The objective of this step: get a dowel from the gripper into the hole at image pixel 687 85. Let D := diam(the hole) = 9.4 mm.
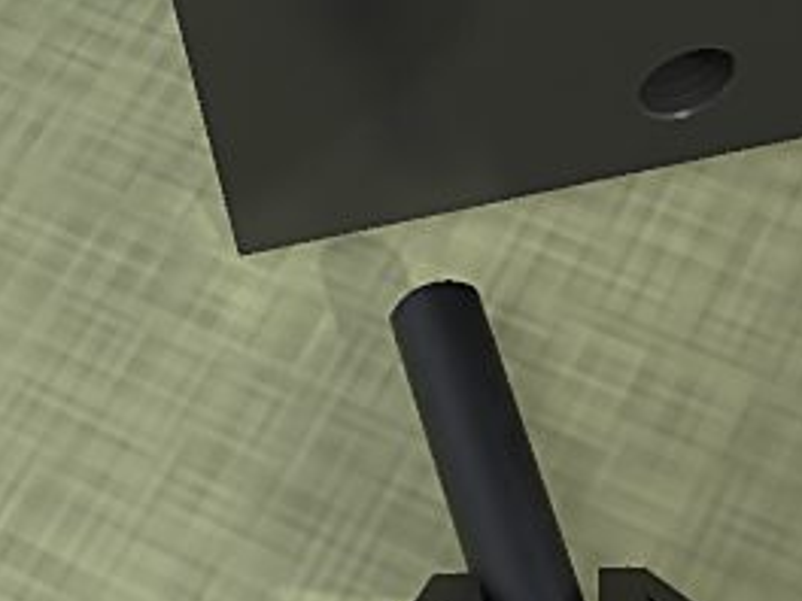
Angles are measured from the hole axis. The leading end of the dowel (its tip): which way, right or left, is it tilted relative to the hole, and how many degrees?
Left, 3°
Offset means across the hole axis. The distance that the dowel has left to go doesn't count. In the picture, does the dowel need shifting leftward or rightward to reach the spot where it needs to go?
It needs shifting rightward.
